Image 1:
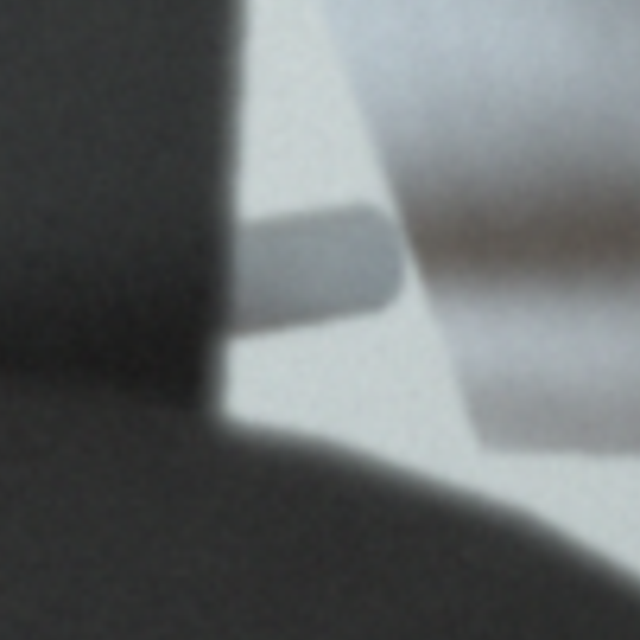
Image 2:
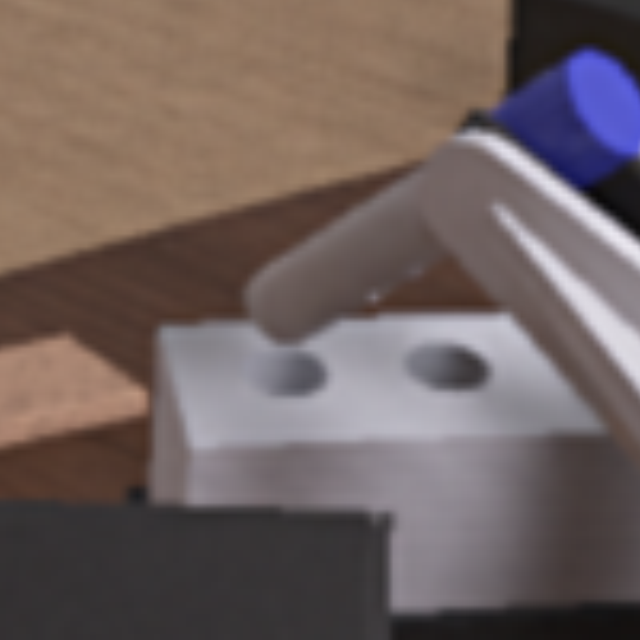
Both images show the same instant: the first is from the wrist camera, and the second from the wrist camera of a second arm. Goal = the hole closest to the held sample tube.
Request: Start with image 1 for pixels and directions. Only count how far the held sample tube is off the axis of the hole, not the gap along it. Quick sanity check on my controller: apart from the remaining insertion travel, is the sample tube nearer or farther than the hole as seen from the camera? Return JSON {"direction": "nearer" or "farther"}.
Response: {"direction": "farther"}
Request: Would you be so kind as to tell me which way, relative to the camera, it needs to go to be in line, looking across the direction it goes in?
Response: Toward the camera
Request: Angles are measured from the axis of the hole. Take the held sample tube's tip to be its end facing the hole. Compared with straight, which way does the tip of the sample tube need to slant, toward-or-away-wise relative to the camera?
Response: Toward the camera
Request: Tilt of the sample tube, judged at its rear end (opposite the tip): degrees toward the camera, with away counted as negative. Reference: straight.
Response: 41°
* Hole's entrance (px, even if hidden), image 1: [481, 244]
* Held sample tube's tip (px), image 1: [378, 255]
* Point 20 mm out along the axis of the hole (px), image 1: [235, 235]
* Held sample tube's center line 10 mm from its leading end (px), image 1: [267, 275]
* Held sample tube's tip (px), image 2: [275, 312]
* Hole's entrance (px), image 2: [284, 372]
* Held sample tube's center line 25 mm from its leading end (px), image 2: [430, 214]
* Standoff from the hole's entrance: 0.0084 m
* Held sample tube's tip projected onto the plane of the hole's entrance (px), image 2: [269, 375]
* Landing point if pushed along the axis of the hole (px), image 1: [483, 258]
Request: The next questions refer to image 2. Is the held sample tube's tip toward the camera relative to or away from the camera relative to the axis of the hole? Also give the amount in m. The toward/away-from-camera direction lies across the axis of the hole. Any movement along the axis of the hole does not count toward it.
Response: 0.0009 m toward
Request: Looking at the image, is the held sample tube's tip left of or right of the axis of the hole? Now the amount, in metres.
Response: 0.0016 m left
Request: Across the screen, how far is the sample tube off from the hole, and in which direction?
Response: 1.6 mm to the left
